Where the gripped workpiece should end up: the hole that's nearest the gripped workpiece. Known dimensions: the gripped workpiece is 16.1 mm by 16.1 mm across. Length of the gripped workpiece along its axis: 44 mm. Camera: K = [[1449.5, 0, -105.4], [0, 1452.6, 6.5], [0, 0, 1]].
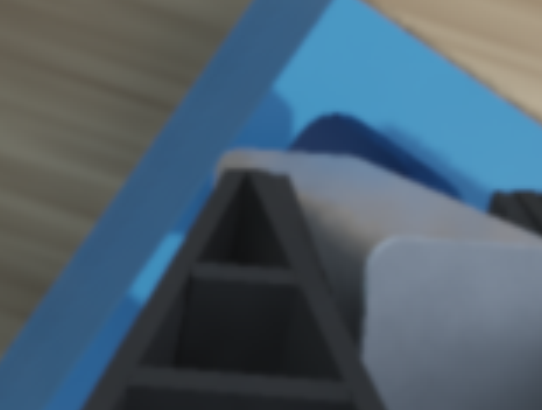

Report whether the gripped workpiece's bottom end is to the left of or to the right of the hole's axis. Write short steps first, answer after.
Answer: Tip at [288, 231], hole at [348, 228]
Gap along the axis ≈ 8.3 mm
Pushed straight in, it lands at [268, 215]
Its miss has a component of 80.0 px left
Scale that way ≈ 9.39 px/mm
Offset = 80.0 / 9.39 = 8.5 mm
So: left

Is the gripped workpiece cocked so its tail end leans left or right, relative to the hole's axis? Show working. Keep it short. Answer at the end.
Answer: Tip at [288, 231]
30 mm back along its center line: [399, 305]
If it were straight, that would be at [383, 306]
The difference has a component of 16.0 px right
At about 12.48 px/mm, that's 16.0 / 12.48 = 1.3 mm
Its tail end leans asin(1.3 / 30) = 2° that way, so its tip points left
So: right

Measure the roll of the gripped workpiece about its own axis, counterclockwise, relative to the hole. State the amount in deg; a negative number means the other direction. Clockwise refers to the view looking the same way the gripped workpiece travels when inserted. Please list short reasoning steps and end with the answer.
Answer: Across its tip, its midline runs from [281, 310] to [295, 152]
Matched to the hole, that would run from [243, 296] to [334, 165]
So it's rolled about 30° counterclockwise
So: 30

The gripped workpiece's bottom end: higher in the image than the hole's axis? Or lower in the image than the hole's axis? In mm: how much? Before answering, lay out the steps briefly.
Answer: Tip at [288, 231], hole at [348, 228]
Gap along the axis ≈ 8.3 mm
Pushed straight in, it lands at [268, 215]
Its miss has a component of 12.8 px toward the top of the picture
Scale that way ≈ 9.29 px/mm
Offset = 12.8 / 9.29 = 1.4 mm
So: higher, 1.4 mm
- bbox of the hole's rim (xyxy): [213, 94, 483, 361]
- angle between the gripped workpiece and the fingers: 24 degrees
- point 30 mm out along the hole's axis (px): [451, 298]
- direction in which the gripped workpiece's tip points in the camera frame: [-0.03, -0.04, 1.00]
